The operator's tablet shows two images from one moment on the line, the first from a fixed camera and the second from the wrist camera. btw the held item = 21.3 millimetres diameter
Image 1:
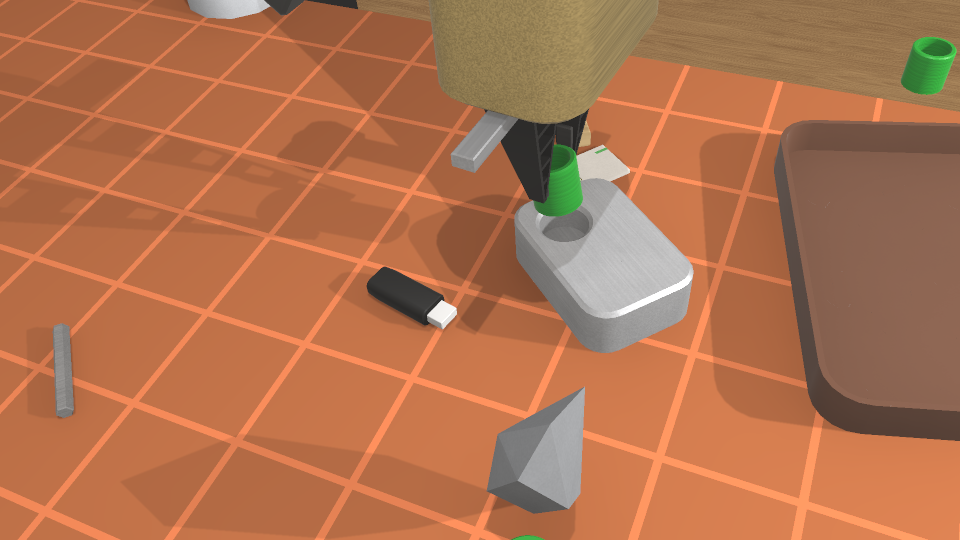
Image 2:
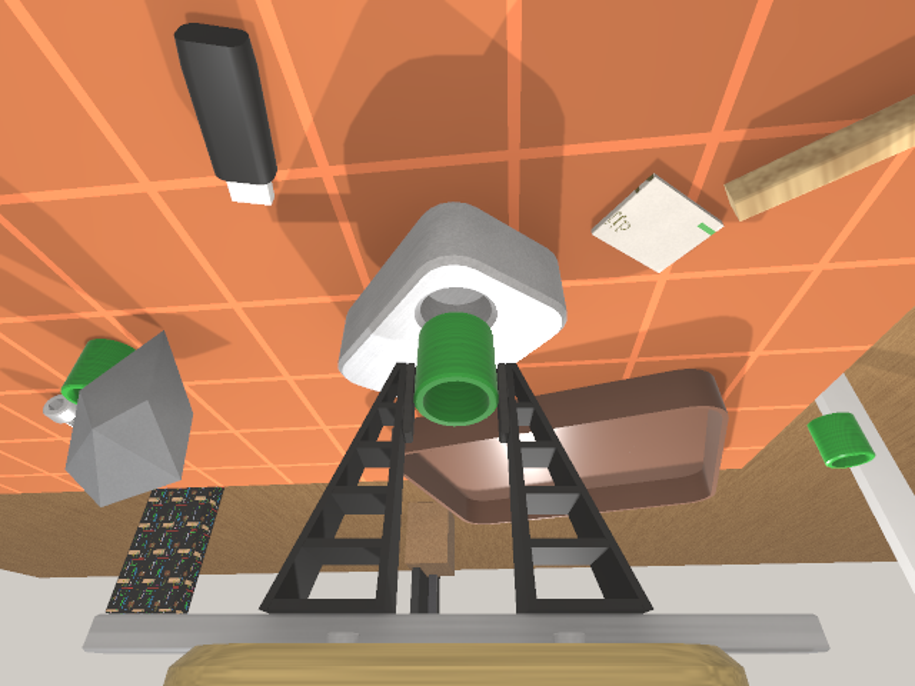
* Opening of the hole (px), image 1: (564, 221)
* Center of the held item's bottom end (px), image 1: (558, 200)
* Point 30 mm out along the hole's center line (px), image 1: (564, 169)
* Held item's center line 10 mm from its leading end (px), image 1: (555, 182)
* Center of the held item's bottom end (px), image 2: (456, 340)
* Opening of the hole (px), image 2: (455, 315)
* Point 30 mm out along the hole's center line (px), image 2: (455, 402)
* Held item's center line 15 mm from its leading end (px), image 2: (456, 380)
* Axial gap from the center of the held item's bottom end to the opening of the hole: 11.4 mm
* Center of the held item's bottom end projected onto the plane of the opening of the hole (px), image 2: (456, 309)
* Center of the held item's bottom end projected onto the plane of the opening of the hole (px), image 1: (558, 219)
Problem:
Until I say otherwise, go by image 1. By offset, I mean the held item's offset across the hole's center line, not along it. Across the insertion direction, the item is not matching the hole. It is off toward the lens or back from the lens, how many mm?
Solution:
Back from the lens, 1.2 mm.
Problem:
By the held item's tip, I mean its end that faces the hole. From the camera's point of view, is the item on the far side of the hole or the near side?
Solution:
The far side
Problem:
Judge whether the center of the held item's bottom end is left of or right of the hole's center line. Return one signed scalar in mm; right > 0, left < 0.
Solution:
-2.5
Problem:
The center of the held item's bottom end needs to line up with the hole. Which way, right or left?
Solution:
Right
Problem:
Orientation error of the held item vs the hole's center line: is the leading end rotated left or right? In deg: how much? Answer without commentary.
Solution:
8.3° right
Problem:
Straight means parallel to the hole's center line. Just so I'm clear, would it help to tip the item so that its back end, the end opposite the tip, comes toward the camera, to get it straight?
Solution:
Yes
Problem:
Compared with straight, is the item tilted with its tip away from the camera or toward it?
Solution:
It's tilted with its tip toward the camera.
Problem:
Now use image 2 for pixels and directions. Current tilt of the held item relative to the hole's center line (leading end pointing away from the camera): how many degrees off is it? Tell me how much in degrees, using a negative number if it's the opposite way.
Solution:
9.2
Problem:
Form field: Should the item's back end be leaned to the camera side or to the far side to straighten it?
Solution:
The back end should be leaned 9.2° to the far side.
